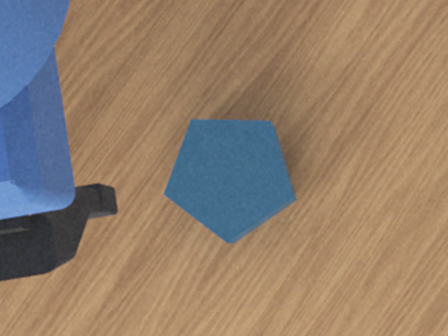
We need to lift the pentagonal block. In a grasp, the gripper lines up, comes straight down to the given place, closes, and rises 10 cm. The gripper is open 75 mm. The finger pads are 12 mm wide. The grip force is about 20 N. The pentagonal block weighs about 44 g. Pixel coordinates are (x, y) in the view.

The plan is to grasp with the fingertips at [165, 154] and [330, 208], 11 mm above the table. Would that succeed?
Yes
